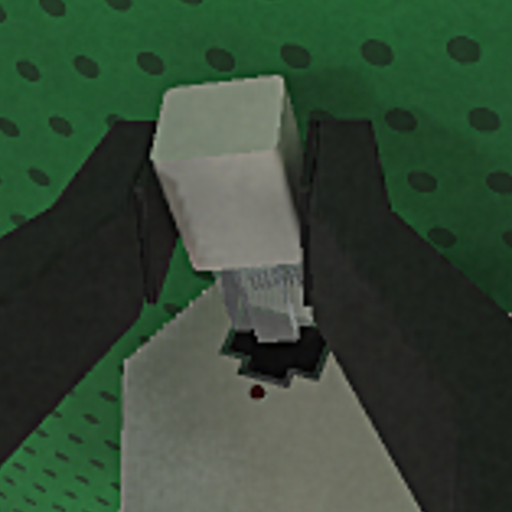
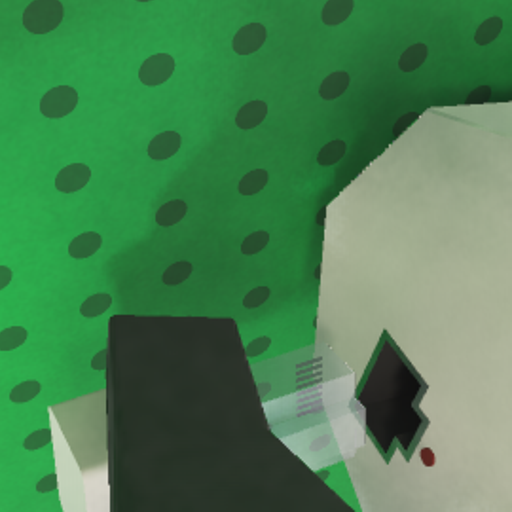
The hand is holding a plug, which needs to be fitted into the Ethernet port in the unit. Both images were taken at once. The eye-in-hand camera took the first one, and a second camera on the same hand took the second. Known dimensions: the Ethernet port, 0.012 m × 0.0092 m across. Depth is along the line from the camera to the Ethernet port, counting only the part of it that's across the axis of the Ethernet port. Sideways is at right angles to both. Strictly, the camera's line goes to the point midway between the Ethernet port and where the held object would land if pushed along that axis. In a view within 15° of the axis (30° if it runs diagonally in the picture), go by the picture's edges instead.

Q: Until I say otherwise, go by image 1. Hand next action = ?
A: Swing the plug's tail end 10° right and 5° closer to the camera, pivoting on its tip. Turn it 17° clockwise, as seen from its tail end. Shift the plug 1 mm closer to the camera. Then push it straight in.
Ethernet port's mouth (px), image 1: (279,341)
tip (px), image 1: (281,308)
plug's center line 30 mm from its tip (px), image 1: (225,138)
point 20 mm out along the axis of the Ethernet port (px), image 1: (273,248)
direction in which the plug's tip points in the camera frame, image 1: [0.14, 0.70, 0.70]
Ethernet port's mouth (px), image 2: (386,396)
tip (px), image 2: (340,397)
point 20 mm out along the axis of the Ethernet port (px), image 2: (242,430)
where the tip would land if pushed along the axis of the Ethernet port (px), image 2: (380,388)
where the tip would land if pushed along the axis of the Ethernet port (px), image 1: (282,334)
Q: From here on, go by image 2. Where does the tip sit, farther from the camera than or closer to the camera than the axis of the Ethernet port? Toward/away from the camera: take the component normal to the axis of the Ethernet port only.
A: farther
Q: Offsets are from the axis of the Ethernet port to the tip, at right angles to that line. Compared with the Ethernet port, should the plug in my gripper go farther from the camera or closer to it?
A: It should go closer to the camera.
